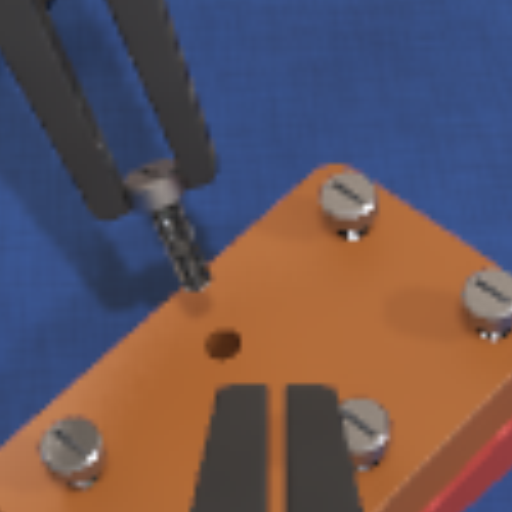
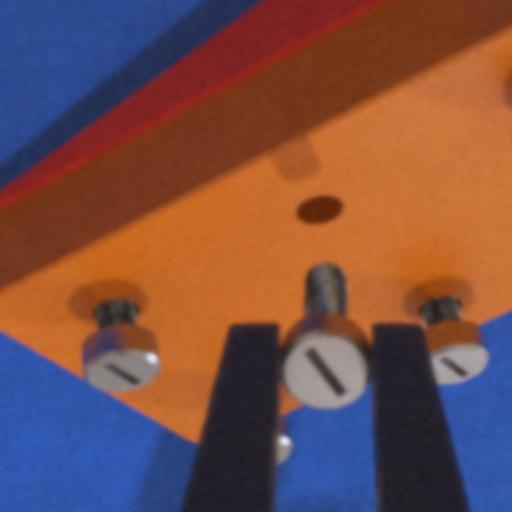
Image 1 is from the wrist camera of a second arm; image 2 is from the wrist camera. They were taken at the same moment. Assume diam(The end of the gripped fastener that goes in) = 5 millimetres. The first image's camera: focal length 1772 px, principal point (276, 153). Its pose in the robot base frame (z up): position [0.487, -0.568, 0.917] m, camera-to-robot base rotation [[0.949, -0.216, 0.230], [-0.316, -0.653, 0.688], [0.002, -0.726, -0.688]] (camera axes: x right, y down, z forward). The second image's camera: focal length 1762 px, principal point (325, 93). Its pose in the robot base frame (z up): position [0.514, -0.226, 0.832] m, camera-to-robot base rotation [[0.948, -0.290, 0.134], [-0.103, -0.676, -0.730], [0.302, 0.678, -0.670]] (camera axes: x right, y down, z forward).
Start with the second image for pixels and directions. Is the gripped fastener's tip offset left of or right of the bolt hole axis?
left
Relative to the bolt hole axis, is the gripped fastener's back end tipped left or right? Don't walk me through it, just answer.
left
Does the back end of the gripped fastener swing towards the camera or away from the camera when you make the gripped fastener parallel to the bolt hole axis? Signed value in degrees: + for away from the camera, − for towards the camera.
30
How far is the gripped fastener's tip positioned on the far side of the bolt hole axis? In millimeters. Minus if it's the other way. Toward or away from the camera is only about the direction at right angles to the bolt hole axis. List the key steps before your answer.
The second image: leading end at (325, 280), bolt hole at (319, 210)
The first image: leading end at (198, 284), bolt hole at (222, 344)
Let g be the gap along the axis, d the offset away from the second image's camera, and s the offset to the right in the second image
s ≈ -0.9 mm
In the second image it looks 8.0 mm out along the axis: 0.82 g + 0.57 d = 8.0
In the first image it looks 9.9 mm out along the axis: 0.57 g - 0.82 d + 0.1 s = 9.9
Solving: g = 12.3 mm, d = -3.6 mm
So: -3.6
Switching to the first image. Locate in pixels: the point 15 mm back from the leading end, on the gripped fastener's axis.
(162, 202)
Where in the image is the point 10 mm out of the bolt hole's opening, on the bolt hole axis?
(213, 308)
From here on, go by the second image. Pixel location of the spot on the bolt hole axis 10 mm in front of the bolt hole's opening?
(333, 279)
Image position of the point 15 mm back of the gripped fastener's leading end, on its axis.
(325, 347)
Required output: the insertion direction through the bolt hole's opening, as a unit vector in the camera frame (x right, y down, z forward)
[-0.16, -0.76, 0.63]
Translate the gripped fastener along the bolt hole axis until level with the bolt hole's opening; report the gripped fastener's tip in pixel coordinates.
(308, 194)
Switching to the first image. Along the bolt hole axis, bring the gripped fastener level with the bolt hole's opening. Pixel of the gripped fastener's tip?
(210, 328)
